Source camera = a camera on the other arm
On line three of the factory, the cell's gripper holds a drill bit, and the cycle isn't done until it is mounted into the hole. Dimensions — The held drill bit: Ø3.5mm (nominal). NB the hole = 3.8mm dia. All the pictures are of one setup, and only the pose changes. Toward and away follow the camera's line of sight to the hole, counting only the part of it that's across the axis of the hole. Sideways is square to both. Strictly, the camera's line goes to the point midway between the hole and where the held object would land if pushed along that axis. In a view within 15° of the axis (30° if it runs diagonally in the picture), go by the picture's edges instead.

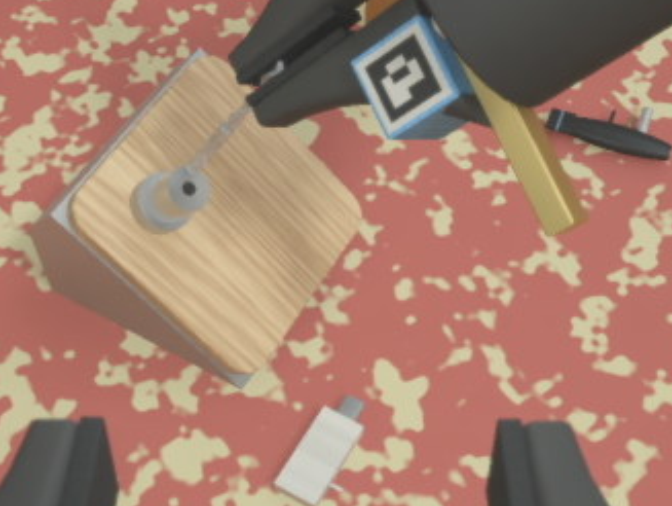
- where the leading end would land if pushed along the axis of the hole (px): (187, 171)
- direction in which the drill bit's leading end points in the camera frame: [-0.47, 0.34, 0.81]
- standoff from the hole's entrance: 2.7 mm

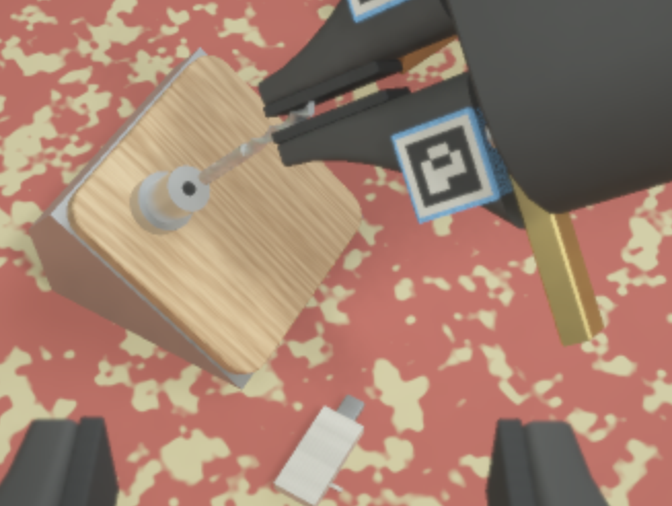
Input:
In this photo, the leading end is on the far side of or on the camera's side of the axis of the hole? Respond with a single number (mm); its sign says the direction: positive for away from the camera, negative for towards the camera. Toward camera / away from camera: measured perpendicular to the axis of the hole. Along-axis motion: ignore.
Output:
-1.6
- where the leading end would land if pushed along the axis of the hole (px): (183, 189)
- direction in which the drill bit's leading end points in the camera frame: [-0.53, 0.20, 0.83]
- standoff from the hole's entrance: 11.5 mm

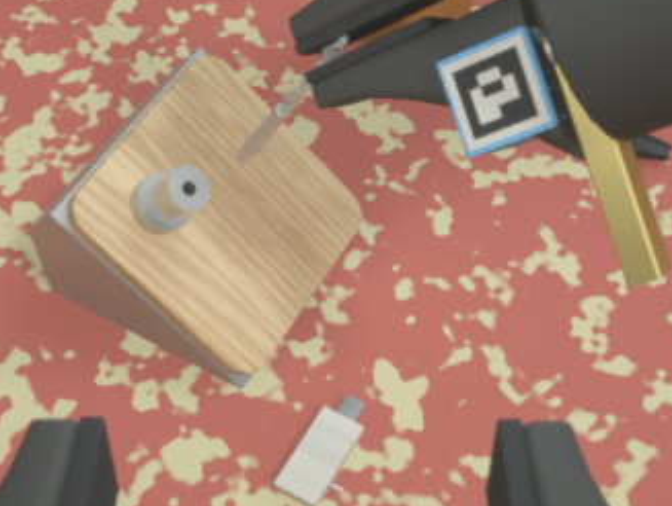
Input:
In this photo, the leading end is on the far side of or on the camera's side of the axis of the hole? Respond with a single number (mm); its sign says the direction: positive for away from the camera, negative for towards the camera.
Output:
-1.2
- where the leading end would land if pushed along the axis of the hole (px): (184, 189)
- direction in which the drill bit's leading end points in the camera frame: [-0.45, 0.35, 0.83]
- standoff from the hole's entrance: 29.9 mm

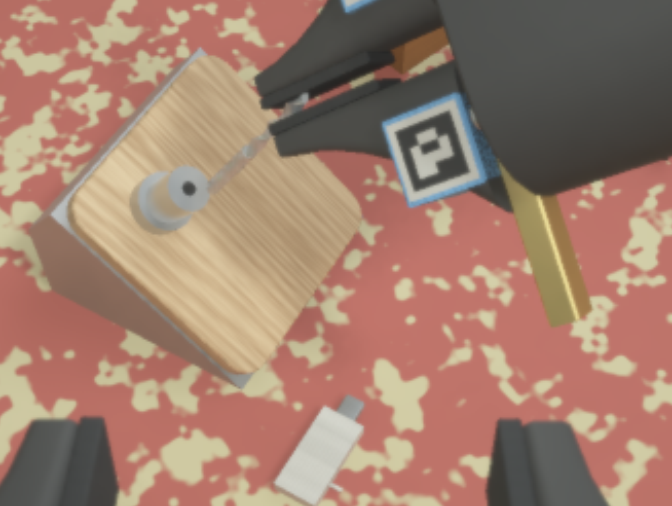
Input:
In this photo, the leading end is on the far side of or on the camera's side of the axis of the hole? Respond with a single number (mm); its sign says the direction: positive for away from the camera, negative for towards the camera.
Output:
1.4
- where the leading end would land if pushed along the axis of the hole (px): (198, 195)
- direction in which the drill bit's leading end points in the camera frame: [-0.48, 0.31, 0.82]
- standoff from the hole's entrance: 7.0 mm

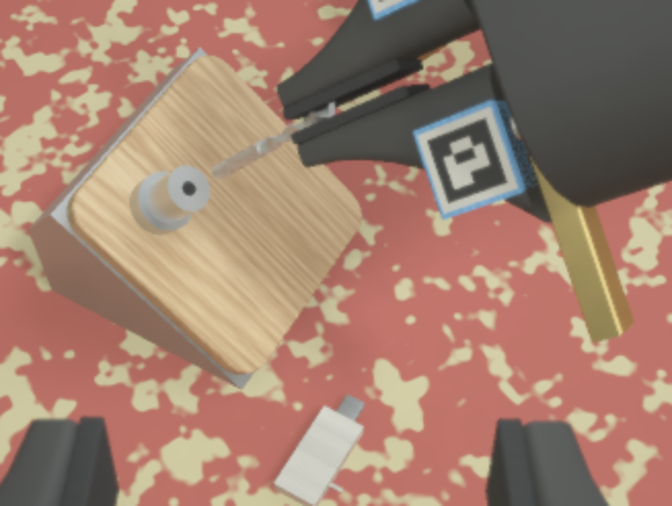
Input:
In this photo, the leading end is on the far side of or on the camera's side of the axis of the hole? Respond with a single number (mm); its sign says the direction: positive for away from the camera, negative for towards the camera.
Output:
0.0
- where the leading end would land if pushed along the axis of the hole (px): (189, 188)
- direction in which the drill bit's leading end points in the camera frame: [-0.54, 0.16, 0.82]
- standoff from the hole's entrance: 15.3 mm

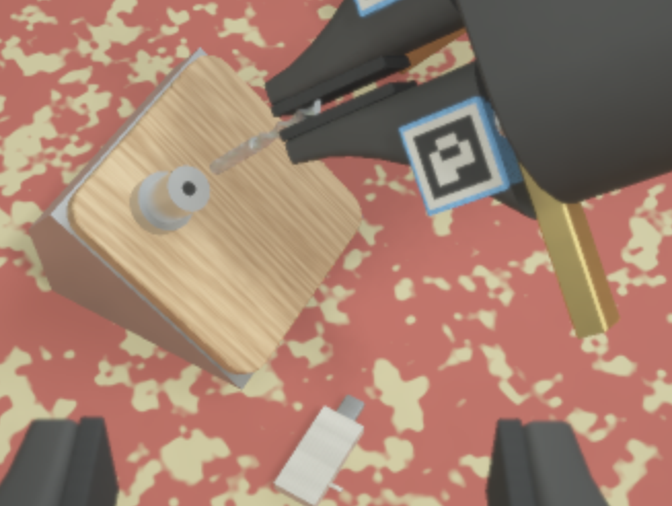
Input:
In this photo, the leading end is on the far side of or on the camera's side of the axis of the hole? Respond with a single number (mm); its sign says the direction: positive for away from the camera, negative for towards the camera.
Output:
1.2
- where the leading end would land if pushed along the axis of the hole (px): (190, 182)
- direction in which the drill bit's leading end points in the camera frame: [-0.50, 0.15, 0.85]
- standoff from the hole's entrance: 13.7 mm

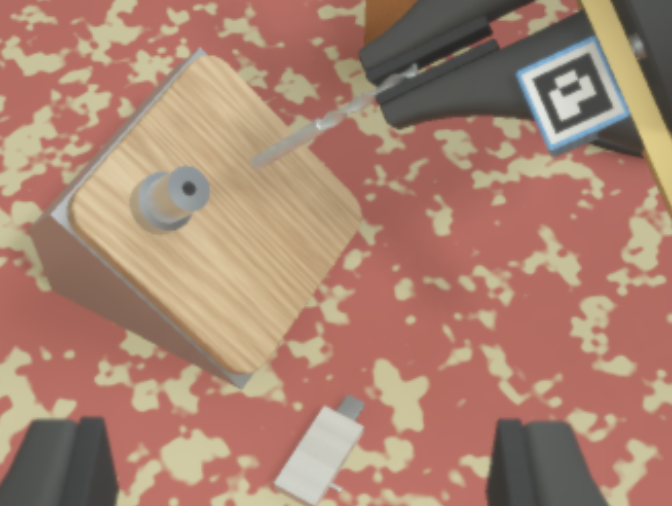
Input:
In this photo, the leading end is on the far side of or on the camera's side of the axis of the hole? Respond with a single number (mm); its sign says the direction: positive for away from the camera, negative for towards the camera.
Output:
8.4
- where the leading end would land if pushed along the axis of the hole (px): (219, 183)
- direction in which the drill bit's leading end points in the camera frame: [-0.73, 0.33, 0.60]
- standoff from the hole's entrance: 18.5 mm

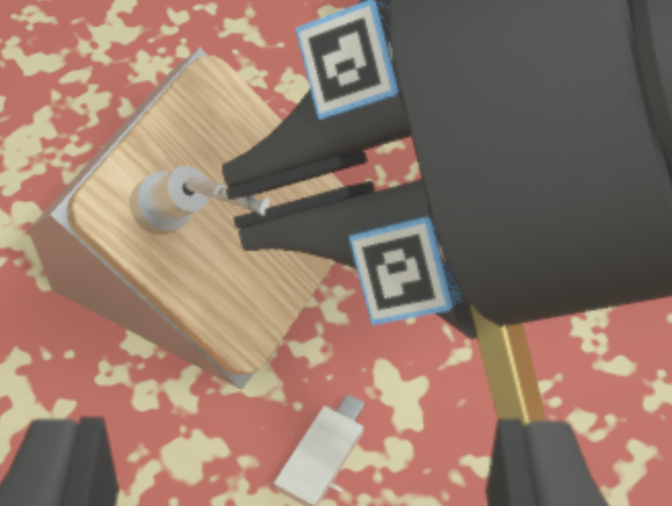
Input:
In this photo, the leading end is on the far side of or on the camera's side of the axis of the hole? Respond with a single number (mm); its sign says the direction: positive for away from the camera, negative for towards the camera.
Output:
-3.1
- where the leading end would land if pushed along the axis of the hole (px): (178, 191)
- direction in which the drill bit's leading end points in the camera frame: [-0.40, -0.18, 0.90]
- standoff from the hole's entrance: 7.9 mm
